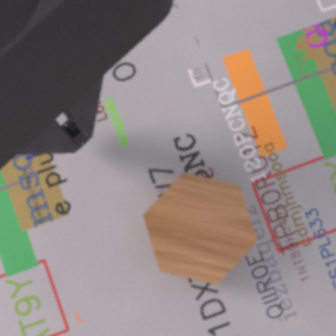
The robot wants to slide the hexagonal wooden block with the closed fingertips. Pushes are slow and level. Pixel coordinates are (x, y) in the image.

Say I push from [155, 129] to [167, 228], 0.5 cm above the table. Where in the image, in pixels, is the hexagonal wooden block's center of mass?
[200, 229]

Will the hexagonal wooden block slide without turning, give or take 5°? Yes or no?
No
